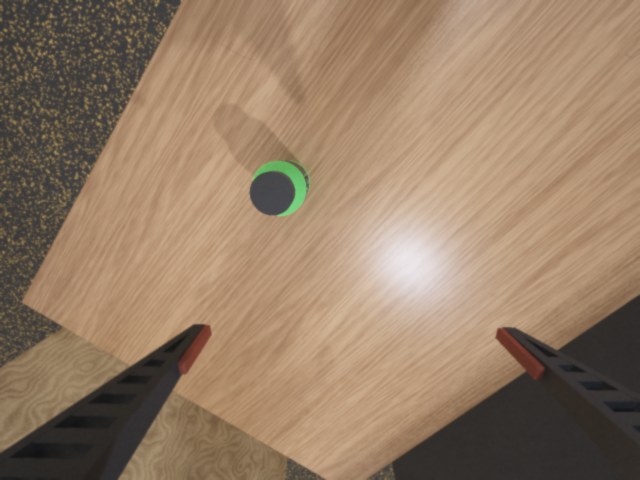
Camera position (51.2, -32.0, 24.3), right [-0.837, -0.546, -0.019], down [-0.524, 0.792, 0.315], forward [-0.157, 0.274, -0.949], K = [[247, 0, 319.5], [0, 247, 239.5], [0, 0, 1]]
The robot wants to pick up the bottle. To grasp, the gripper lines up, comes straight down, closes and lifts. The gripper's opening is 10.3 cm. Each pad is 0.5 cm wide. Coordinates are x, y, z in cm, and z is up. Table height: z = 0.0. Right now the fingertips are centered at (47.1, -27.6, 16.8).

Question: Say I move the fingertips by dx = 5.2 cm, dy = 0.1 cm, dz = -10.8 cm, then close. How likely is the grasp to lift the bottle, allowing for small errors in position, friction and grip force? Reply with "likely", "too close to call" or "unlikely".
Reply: too close to call

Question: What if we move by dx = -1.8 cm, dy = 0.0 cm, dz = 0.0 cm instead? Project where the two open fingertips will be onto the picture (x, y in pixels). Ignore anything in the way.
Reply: (255, 351) and (531, 355)

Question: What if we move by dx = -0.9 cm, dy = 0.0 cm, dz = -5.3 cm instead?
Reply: (266, 276) and (446, 277)
